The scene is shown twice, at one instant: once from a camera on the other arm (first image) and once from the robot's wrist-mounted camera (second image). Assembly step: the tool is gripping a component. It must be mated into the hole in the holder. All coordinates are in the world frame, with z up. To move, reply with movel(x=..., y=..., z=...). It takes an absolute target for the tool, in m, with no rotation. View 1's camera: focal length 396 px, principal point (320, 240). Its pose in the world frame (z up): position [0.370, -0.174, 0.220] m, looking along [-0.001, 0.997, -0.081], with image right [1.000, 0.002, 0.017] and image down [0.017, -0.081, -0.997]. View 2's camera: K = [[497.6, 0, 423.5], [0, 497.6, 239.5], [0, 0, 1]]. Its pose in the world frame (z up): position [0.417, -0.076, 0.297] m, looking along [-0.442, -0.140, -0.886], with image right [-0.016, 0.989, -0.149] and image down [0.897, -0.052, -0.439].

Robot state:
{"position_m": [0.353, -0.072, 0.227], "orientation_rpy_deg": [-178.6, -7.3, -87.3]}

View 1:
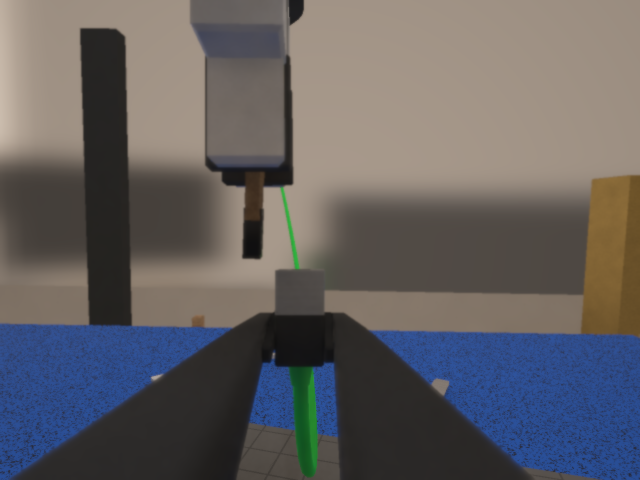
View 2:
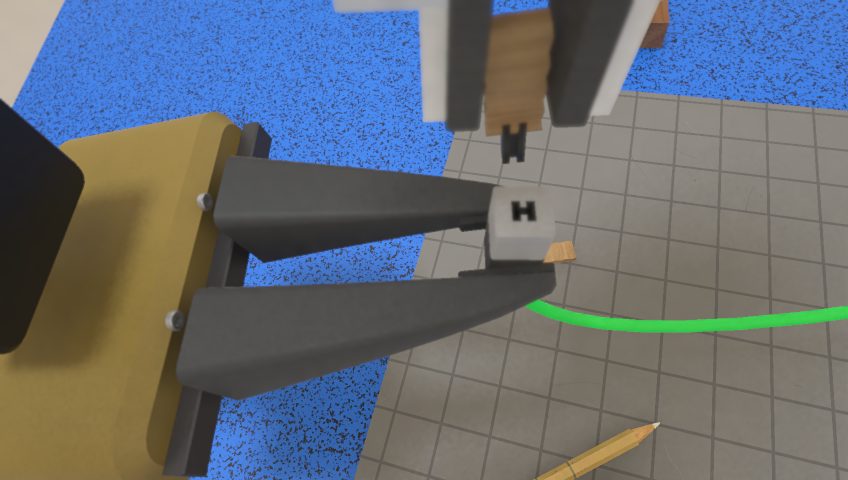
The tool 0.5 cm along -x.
movel(x=0.348, y=-0.072, z=0.227)
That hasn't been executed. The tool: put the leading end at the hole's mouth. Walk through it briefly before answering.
Now at [0.353, -0.072, 0.227]
Move by [0.013, 0.002, -0.003]
x: 0.353 + 0.013 = 0.366
y: -0.072 + 0.002 = -0.070
z: 0.227 - 0.003 = 0.224
Answer: movel(x=0.366, y=-0.070, z=0.224)
